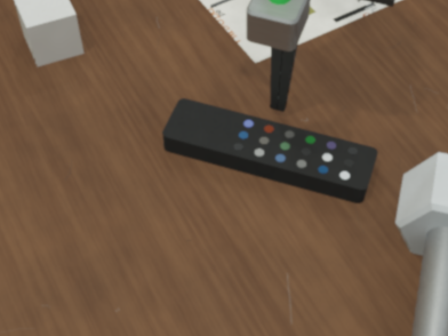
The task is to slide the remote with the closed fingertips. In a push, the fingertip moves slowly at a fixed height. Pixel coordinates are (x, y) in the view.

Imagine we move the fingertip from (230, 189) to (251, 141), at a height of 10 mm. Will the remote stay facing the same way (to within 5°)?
No
